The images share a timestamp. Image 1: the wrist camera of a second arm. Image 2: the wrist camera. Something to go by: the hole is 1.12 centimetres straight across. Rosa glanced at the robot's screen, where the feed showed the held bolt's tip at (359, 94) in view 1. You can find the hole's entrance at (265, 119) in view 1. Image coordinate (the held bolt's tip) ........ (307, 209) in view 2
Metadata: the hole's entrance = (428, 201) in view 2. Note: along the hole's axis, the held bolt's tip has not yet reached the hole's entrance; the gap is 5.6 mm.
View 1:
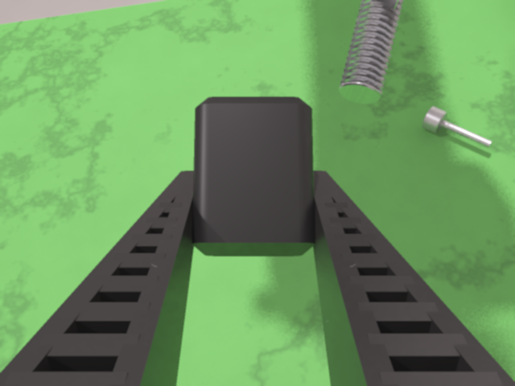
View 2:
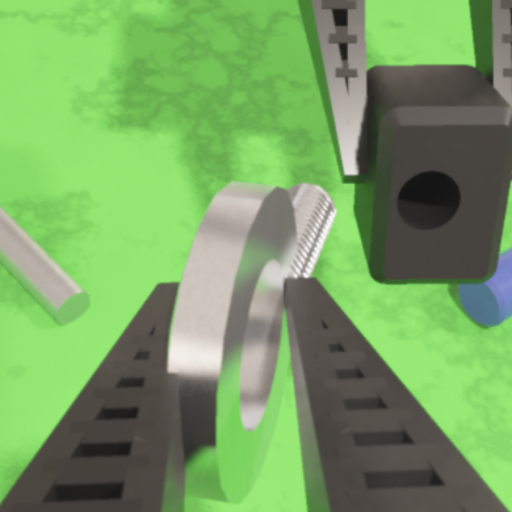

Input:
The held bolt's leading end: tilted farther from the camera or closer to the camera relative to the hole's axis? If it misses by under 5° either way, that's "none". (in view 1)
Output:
none

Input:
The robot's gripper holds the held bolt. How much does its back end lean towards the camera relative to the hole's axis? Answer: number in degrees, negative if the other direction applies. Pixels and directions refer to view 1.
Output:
-4

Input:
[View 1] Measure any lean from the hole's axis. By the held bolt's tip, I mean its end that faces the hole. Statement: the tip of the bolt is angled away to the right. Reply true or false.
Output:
false

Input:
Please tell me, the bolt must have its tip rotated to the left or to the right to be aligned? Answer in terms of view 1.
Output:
To the right.
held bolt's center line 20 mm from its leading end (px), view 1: (377, 19)
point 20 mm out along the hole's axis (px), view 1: (265, 38)
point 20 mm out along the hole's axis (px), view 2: (452, 251)
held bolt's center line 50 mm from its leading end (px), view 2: (221, 381)
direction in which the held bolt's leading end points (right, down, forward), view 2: [0.26, -0.53, 0.81]
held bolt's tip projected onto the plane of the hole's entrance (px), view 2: (305, 196)
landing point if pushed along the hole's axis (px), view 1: (360, 117)

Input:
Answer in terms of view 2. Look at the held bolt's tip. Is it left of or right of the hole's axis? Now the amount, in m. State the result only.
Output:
left, 0.0201 m

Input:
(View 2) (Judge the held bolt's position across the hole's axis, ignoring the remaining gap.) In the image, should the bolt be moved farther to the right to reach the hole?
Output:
Yes

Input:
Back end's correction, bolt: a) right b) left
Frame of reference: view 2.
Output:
a
